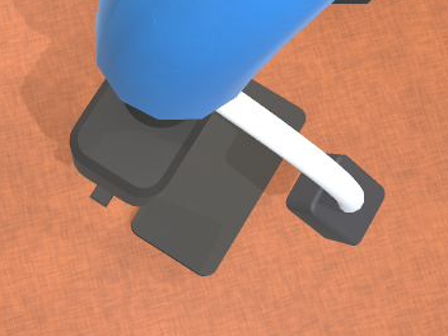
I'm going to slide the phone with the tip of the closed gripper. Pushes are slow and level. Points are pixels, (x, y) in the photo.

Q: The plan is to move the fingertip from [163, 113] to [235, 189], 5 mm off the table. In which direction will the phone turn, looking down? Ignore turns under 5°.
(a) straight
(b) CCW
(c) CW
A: a
